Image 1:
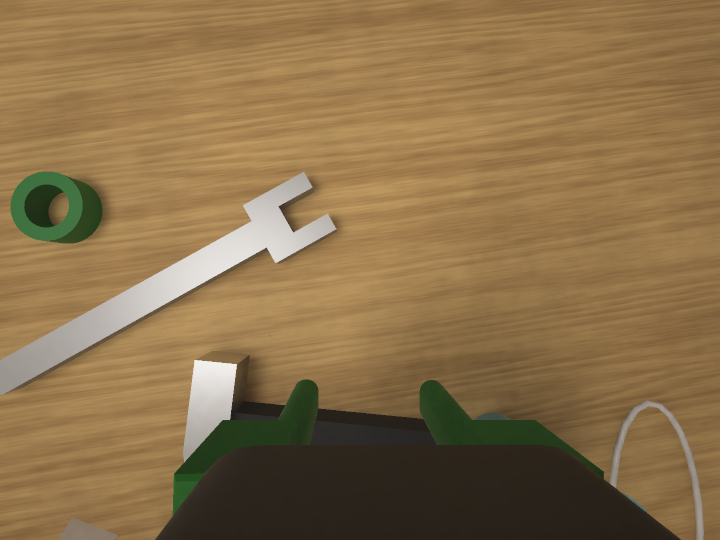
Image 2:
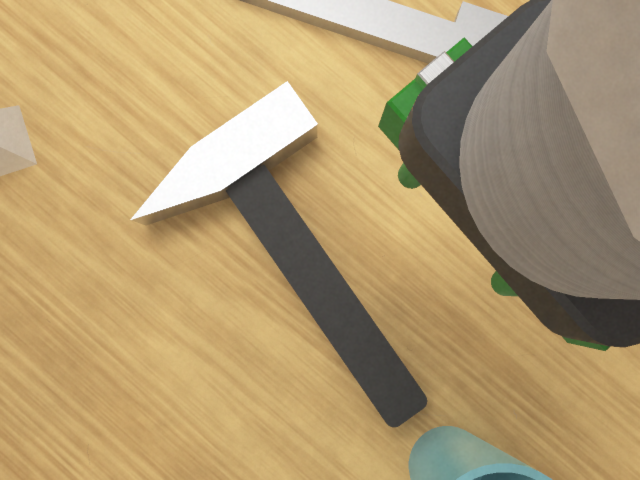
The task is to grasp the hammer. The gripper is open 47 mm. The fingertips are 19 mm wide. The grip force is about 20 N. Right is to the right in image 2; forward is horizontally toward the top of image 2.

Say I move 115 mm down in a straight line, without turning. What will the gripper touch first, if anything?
The table
